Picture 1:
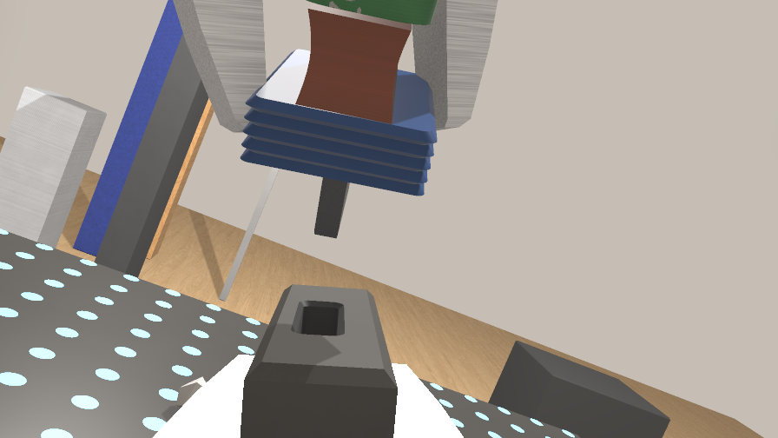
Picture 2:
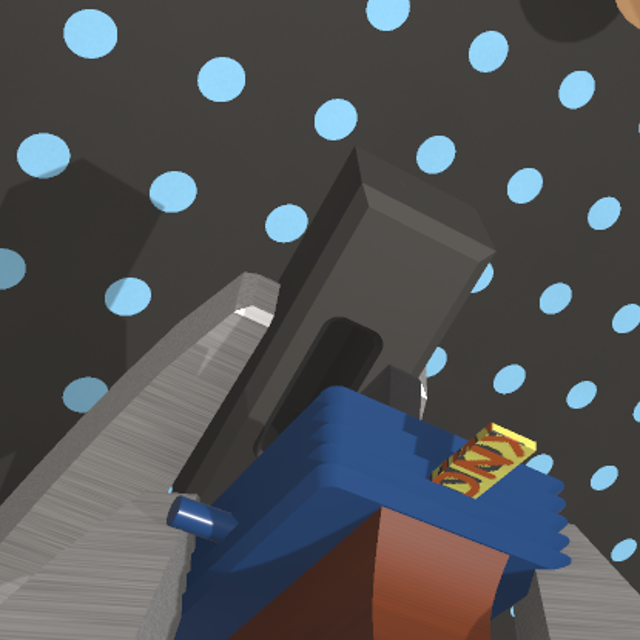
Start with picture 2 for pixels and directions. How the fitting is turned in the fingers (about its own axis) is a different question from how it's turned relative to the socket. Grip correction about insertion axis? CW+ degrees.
-29°

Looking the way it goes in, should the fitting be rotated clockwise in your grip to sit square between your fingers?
No

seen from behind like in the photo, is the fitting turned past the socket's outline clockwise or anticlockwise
clockwise

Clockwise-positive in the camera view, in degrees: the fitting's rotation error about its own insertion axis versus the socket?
4°

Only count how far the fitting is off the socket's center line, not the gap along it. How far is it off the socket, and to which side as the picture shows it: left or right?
5.6 mm to the right

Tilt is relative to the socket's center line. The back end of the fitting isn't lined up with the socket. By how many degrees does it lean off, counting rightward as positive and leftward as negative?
-7°

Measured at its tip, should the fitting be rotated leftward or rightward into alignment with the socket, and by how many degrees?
Leftward, 7°

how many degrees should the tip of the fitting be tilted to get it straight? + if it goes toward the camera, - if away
-22°

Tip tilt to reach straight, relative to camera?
22° away from the camera.

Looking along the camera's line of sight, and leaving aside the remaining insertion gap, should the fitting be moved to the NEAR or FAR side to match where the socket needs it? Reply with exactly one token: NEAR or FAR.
FAR

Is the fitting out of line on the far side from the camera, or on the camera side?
On the camera side, 7.7 mm.

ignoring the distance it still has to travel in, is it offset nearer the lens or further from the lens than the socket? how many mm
nearer the lens, 7.7 mm
